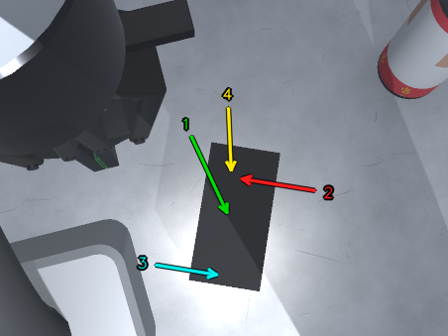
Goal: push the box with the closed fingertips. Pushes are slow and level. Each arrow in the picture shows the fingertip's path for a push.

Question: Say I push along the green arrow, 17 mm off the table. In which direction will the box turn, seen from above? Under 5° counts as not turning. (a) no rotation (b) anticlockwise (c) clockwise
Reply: c
